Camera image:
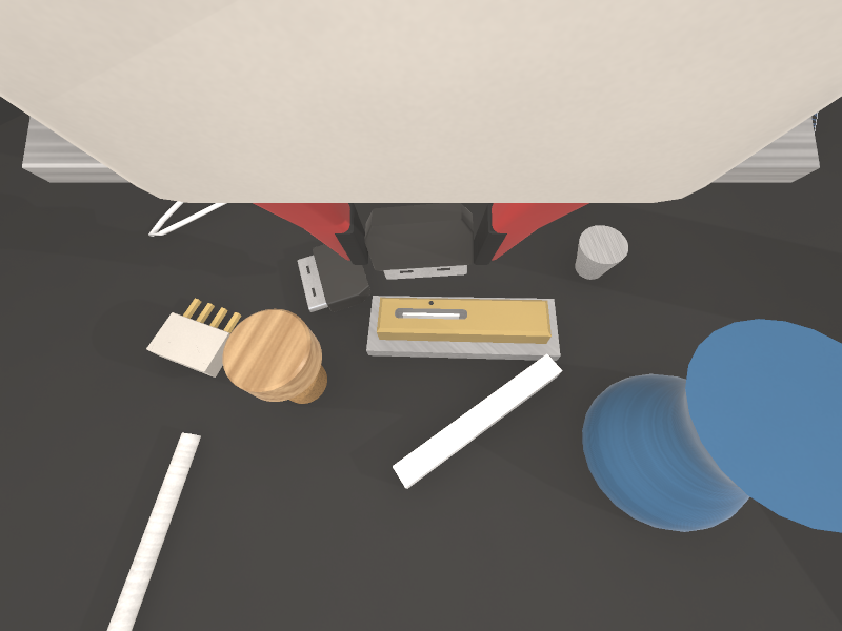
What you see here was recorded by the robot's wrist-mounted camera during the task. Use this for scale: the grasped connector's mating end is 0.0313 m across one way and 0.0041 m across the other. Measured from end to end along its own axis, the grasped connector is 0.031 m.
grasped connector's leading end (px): [426, 273]
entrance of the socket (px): [430, 313]
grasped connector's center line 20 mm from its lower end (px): [420, 237]
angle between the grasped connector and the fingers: 22.8°
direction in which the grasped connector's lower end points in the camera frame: [0.12, 0.50, 0.86]
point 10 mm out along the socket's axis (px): [430, 303]
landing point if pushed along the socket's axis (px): [428, 306]
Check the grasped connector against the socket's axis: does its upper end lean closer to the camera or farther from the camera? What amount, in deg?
5.1° farther
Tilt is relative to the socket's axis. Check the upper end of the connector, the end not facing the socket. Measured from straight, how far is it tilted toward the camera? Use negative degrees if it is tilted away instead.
-5.1°
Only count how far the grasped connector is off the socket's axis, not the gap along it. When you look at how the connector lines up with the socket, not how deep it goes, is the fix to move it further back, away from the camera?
No
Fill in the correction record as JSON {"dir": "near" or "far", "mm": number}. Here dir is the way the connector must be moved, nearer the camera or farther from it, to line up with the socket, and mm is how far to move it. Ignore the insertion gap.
{"dir": "near", "mm": 3.8}
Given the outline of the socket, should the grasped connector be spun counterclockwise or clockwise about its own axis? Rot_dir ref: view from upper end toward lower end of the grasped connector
clockwise
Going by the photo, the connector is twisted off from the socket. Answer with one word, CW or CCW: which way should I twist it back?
CW
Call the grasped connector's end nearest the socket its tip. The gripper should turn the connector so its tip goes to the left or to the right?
So the tip goes to the left.
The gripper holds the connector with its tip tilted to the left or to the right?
The tip is tilted to the right.
